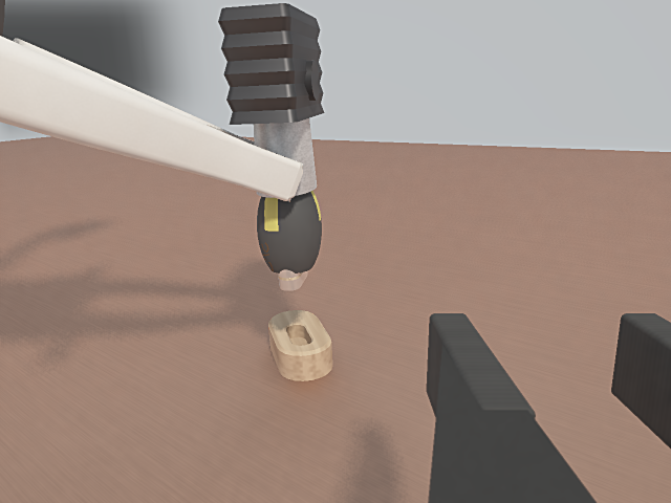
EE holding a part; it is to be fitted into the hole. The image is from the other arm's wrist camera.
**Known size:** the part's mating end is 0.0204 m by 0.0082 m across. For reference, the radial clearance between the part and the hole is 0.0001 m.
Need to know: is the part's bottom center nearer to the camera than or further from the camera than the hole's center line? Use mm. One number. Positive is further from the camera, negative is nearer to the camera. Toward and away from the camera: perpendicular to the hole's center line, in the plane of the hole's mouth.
-10
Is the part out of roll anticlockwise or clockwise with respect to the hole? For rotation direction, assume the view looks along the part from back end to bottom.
clockwise
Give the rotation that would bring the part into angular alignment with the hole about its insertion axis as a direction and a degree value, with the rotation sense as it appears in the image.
anticlockwise 26 deg
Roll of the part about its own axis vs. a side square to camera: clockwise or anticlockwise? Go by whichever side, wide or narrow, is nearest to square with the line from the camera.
clockwise
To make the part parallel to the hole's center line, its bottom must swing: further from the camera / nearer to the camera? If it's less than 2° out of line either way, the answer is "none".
none
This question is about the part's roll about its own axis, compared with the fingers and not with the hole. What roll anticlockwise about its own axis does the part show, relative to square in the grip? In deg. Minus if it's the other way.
-26
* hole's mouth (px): [298, 333]
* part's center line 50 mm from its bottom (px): [284, 151]
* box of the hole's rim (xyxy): [285, 323, 312, 344]
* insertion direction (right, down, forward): [0.05, 0.95, 0.31]
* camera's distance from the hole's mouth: 22.5 cm
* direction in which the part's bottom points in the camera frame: [0.05, 0.95, 0.31]
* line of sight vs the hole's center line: 64°
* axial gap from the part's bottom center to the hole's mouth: 27 mm
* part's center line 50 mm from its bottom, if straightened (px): [284, 151]
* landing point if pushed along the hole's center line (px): [298, 344]
